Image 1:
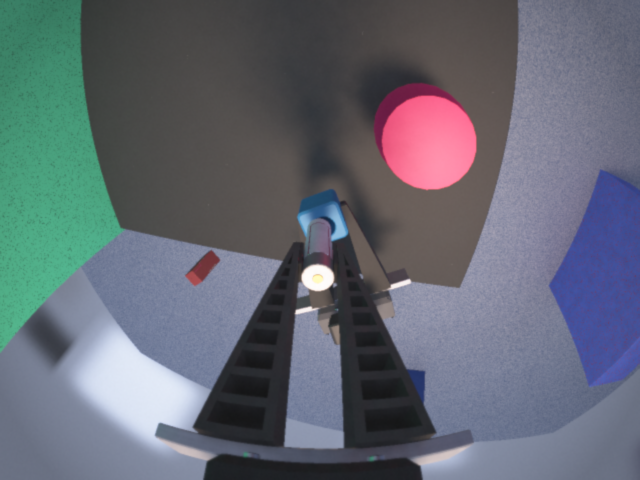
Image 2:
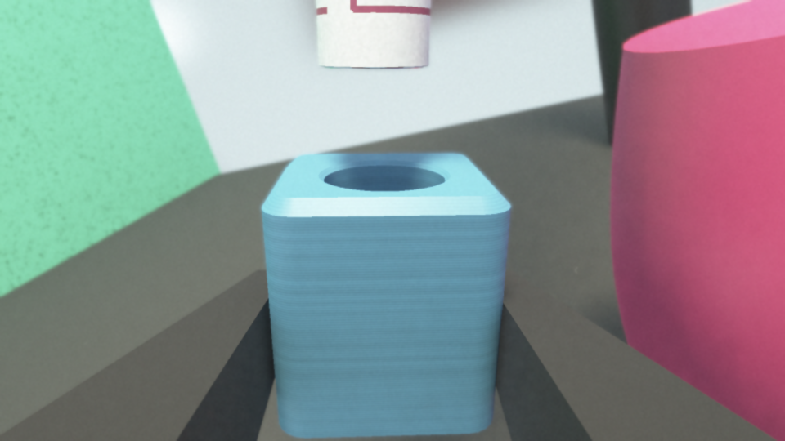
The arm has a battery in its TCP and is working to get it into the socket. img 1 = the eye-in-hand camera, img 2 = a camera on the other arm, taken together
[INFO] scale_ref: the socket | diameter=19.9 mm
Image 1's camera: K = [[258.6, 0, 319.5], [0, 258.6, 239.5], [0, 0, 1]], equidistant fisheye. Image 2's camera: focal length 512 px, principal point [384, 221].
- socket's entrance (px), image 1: [323, 227]
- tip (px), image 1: [319, 229]
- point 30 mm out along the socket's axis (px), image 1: [324, 244]
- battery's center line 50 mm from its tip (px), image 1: [318, 263]
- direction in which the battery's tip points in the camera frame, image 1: [0.01, -0.46, 0.89]
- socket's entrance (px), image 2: [384, 174]
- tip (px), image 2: [373, 67]
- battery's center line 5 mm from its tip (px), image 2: [373, 35]
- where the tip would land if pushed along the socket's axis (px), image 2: [374, 164]
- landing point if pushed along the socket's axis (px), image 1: [319, 220]
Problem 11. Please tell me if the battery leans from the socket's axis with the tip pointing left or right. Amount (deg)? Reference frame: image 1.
0 degrees
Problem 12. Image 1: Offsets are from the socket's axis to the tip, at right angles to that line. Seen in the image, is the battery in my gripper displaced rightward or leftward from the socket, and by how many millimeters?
Leftward, 4.0 mm
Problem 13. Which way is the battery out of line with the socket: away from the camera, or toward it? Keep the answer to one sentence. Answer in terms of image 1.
It is out of line toward the camera.
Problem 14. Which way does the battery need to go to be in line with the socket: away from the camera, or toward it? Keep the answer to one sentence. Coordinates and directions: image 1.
It needs to go away from the camera.
